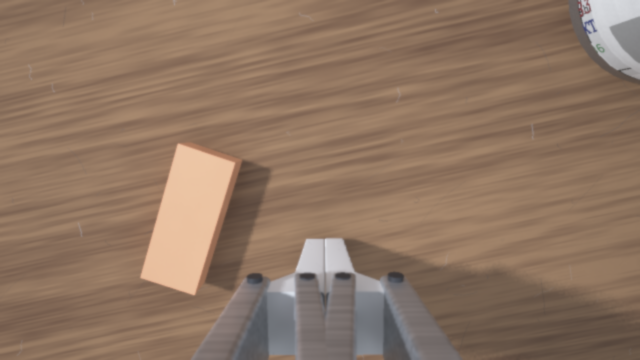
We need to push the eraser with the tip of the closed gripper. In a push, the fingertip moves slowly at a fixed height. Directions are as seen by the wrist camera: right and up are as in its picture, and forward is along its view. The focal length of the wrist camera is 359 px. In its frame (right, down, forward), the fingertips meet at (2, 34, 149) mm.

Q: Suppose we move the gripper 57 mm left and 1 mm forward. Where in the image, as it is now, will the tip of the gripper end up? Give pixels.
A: (187, 260)

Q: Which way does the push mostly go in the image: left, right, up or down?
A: left

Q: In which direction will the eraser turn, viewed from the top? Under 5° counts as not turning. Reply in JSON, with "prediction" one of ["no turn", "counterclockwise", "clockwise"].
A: {"prediction": "clockwise"}

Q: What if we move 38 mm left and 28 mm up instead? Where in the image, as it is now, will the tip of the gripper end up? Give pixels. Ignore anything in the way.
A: (234, 194)

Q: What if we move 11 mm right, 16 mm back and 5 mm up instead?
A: (354, 257)
